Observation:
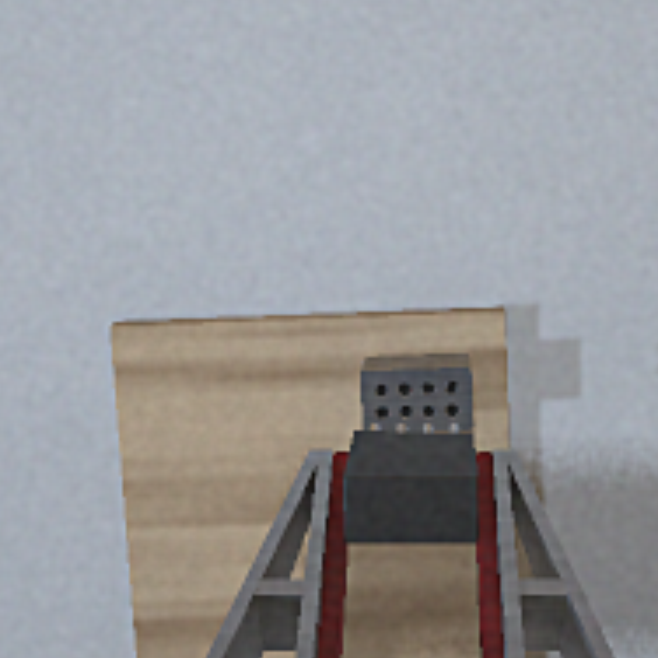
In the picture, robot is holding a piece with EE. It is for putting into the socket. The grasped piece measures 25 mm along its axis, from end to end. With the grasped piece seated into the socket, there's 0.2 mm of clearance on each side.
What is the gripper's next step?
Twist the piece 2 degrees anticlockwise, as seen from its back end. Then guide it straight in.
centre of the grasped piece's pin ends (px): (414, 441)
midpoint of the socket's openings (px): (416, 400)
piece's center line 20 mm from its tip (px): (411, 496)
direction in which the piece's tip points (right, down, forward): [0.01, -0.13, 0.99]
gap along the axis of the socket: 18.6 mm
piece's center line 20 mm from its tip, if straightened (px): (411, 496)
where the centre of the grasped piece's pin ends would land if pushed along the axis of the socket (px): (417, 401)
